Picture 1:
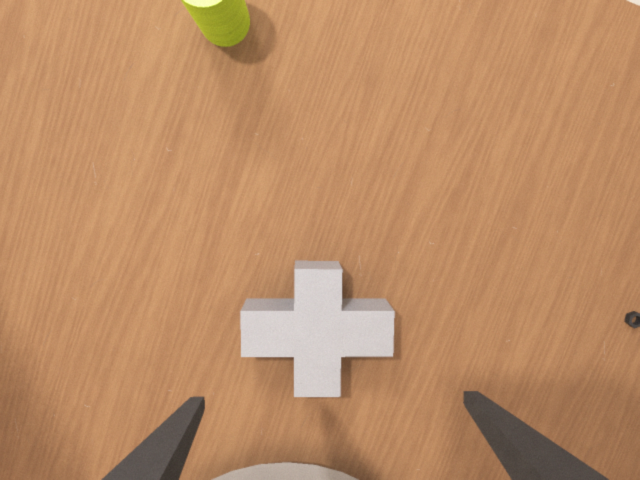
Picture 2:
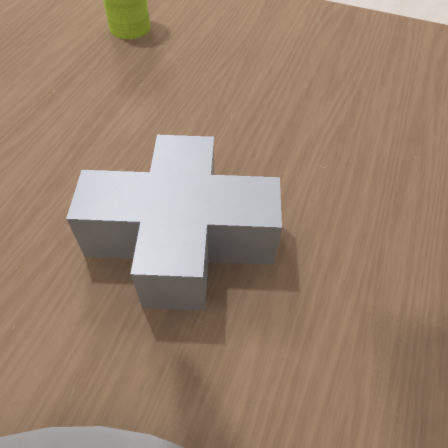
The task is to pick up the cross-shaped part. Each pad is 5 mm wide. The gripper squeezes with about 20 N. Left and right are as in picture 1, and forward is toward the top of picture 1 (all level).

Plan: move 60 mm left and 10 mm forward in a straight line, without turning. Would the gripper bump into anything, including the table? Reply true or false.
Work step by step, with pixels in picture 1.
Path of the gripper's tip: [335, 399] to [142, 372]
Height above the table: 167 mm to 167 mm
Nothing is in the way.
Answer: false
